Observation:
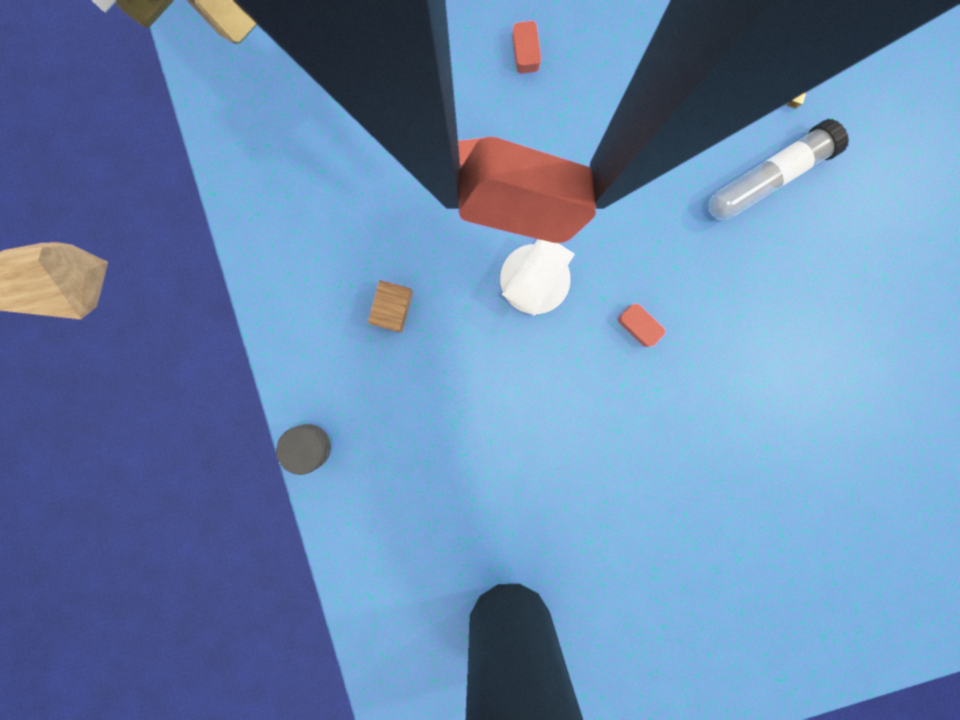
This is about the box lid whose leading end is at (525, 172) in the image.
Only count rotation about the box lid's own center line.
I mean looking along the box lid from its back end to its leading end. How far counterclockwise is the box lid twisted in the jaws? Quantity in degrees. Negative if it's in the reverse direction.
-24.1

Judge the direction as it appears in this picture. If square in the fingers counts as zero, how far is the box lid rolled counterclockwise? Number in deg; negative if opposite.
-24.1

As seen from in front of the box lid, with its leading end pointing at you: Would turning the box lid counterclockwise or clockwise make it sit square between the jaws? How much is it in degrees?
Clockwise, 24.1°
